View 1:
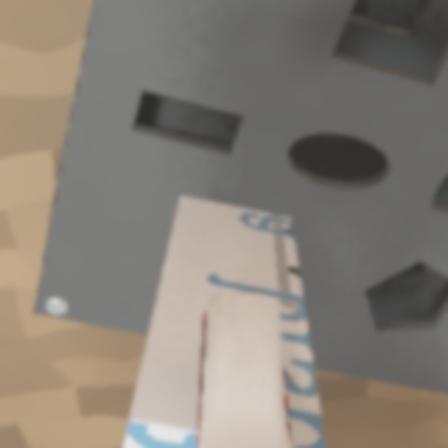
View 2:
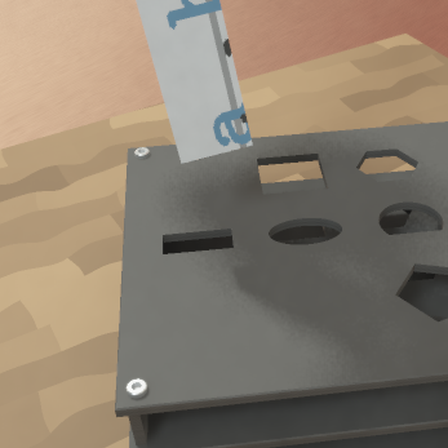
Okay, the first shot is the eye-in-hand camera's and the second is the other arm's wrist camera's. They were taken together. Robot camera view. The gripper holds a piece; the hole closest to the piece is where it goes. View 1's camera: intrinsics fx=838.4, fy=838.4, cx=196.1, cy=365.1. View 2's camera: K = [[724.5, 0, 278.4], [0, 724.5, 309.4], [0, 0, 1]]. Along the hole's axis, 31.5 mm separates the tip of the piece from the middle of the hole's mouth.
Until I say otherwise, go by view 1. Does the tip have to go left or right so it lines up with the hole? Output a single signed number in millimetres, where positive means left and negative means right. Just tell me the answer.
7.6
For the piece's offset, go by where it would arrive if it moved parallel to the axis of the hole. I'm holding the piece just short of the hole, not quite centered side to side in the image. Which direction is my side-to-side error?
Rightward.
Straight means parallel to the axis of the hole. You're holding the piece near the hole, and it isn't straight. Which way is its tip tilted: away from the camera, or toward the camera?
away
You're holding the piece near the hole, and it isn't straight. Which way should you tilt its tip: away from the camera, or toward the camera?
toward
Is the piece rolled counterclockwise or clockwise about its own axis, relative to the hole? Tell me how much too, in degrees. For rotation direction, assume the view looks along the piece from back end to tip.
Counterclockwise, 6°
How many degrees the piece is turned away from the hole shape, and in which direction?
6° counterclockwise
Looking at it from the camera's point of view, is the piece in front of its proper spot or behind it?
behind
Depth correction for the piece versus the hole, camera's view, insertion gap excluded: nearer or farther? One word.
nearer
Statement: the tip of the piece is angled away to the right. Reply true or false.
true
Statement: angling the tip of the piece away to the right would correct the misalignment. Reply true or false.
false
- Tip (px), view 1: (231, 228)
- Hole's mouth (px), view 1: (187, 123)
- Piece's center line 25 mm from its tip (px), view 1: (228, 280)
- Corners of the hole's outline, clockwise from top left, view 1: (142, 89), (244, 116), (230, 155), (131, 130)
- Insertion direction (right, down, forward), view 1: [-0.01, -0.73, 0.68]
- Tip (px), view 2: (215, 151)
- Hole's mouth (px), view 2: (197, 241)
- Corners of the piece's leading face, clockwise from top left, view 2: (179, 156), (248, 139), (252, 145), (181, 164)
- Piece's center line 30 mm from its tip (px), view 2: (187, 40)
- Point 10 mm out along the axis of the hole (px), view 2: (194, 215)
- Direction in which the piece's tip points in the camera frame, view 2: [0.20, 0.86, 0.46]
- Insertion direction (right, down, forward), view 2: [0.02, 0.71, 0.70]
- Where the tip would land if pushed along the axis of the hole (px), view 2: (224, 239)
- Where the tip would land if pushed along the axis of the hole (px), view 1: (225, 134)
